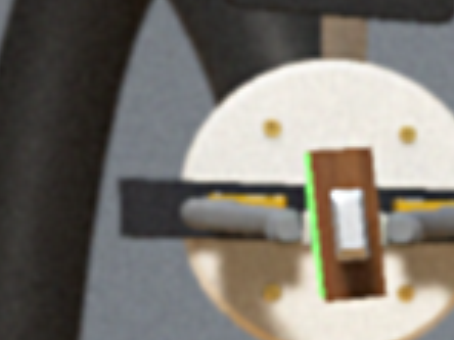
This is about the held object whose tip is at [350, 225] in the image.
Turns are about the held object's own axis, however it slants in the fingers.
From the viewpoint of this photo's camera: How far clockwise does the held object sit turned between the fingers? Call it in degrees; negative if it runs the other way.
-6.0
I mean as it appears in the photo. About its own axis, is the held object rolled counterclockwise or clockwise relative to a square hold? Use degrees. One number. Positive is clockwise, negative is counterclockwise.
-6.0
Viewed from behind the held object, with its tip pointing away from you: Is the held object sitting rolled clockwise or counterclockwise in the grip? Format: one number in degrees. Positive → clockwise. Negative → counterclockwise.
6.0
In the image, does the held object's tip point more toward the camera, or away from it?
Toward
